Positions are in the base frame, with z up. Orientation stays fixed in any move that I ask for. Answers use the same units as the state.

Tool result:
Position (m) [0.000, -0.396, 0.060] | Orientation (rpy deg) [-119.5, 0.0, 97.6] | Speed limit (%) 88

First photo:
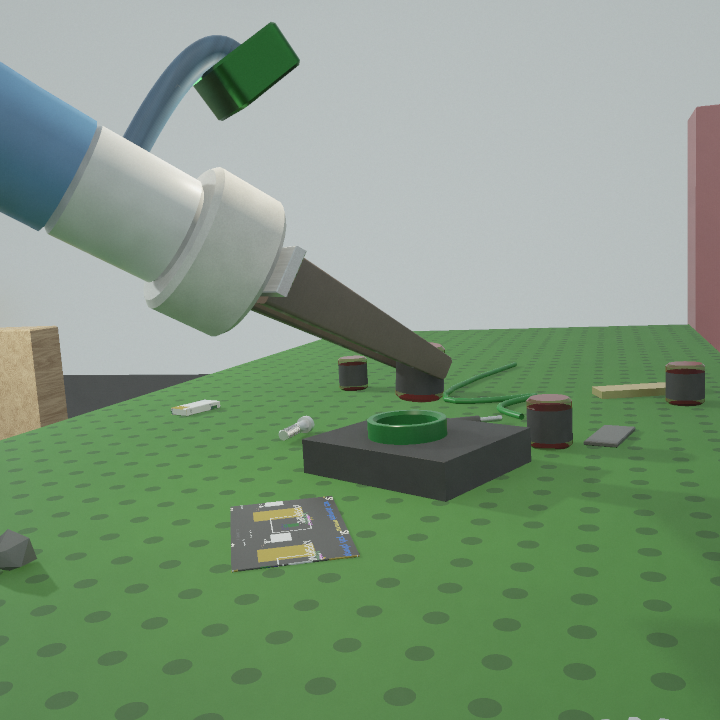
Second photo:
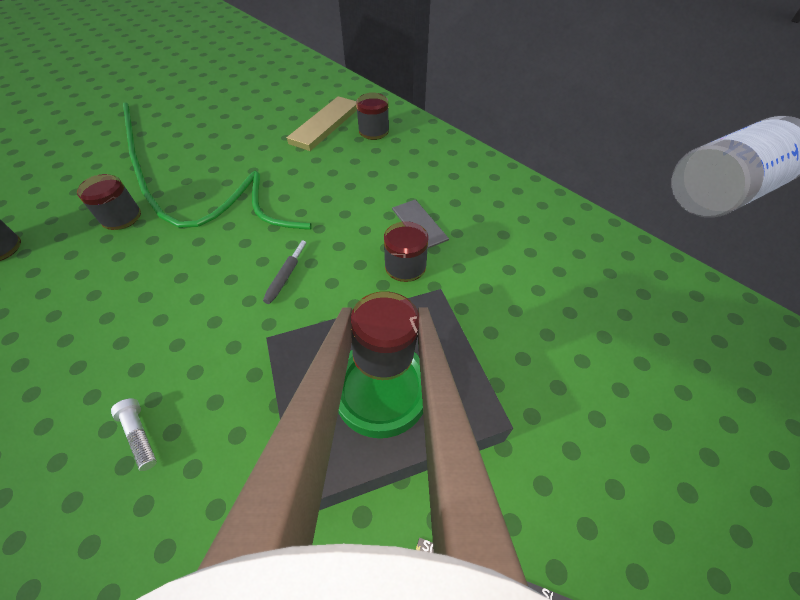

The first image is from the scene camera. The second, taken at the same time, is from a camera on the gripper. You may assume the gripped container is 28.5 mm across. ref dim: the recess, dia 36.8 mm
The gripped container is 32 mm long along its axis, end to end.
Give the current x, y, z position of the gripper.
[0.000, -0.396, 0.060]
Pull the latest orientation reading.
[-119.5, 0.0, 97.6]
